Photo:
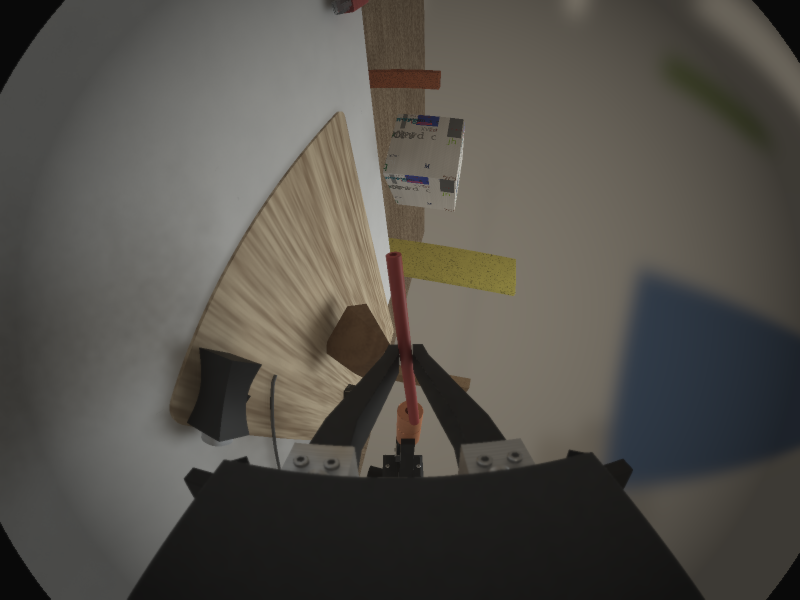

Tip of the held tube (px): (414,421)
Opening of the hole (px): (410,410)
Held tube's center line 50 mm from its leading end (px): (408,374)
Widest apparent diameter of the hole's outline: 10 px
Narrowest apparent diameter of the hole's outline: 8 px
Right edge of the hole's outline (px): (415,411)
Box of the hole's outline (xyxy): [405, 406, 415, 414]
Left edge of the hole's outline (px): (405,410)
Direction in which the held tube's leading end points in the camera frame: [0.09, 0.83, 0.54]
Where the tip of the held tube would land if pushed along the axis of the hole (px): (414,423)

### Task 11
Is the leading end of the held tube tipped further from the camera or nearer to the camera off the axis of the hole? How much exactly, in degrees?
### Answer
Nearer, 0.8°

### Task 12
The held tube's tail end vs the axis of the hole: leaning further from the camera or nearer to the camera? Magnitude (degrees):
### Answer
Further, 0.8°

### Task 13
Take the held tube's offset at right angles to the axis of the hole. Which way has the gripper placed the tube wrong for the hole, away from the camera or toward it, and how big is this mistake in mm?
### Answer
Toward the camera, 12 mm.

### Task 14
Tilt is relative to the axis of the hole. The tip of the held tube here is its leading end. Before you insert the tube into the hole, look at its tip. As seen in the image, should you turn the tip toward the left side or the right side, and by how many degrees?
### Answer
The left side, 7.7 degrees
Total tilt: 7.8°
